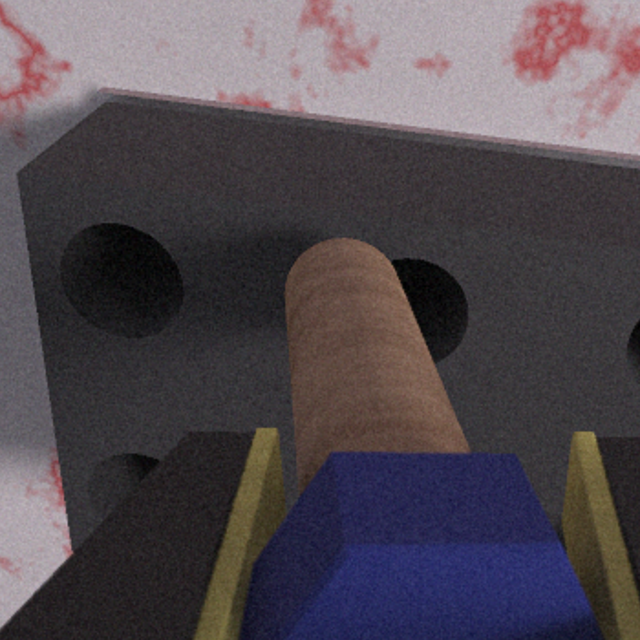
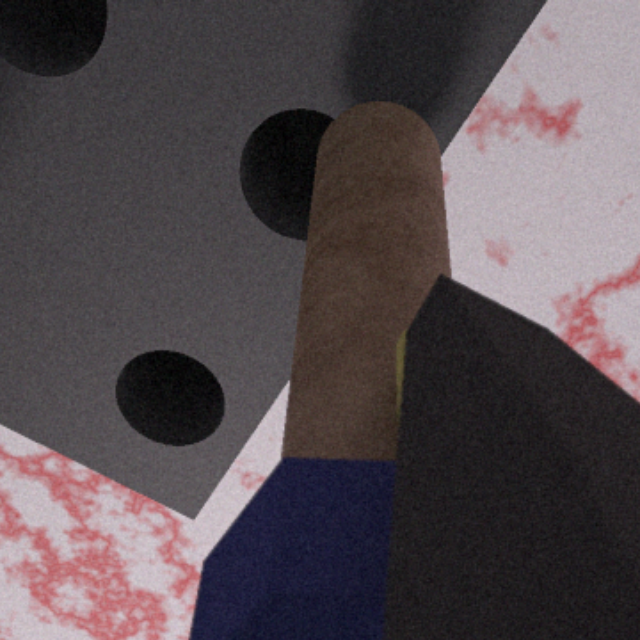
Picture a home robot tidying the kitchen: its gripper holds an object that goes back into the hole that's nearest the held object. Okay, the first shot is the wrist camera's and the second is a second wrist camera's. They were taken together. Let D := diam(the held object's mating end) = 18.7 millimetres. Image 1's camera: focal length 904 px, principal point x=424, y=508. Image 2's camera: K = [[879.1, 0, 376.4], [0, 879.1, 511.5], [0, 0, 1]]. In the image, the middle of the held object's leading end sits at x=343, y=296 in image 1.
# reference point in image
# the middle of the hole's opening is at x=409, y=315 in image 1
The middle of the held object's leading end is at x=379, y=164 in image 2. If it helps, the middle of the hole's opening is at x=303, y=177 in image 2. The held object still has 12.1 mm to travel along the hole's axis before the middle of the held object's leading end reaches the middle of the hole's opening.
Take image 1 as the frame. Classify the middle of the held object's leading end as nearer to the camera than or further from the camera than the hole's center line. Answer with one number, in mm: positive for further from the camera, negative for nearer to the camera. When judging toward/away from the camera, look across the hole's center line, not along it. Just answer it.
-7
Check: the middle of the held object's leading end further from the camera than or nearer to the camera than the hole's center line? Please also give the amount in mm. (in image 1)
Nearer, 7 mm
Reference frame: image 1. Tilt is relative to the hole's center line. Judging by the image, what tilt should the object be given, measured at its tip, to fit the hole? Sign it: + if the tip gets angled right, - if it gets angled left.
8°
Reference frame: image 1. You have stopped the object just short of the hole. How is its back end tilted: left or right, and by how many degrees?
Right, 8°
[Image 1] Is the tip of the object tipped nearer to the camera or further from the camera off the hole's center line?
Further
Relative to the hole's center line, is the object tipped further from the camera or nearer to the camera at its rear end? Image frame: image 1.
Nearer
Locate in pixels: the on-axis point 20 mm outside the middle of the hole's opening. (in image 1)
x=406, y=368
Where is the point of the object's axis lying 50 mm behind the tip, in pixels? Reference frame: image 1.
x=376, y=436
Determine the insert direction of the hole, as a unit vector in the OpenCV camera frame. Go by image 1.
[0.01, -0.59, 0.80]
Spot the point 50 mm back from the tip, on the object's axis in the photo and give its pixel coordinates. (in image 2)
x=375, y=369
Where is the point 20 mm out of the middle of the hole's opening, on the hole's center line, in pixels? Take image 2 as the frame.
x=293, y=216
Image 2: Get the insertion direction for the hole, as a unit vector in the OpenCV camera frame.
[0.01, -0.59, 0.80]
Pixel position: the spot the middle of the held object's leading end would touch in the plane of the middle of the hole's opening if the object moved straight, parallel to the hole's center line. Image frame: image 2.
x=379, y=144
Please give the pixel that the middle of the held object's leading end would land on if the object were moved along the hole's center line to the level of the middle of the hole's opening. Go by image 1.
x=348, y=267
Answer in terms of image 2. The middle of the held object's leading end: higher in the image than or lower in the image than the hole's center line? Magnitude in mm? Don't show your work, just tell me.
Higher, 5 mm
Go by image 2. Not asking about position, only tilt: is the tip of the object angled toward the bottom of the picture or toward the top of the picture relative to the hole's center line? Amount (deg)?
Up, 10 deg
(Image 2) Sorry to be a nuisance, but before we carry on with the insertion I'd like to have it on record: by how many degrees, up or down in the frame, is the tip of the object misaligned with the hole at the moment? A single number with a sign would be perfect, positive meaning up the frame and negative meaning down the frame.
+10°
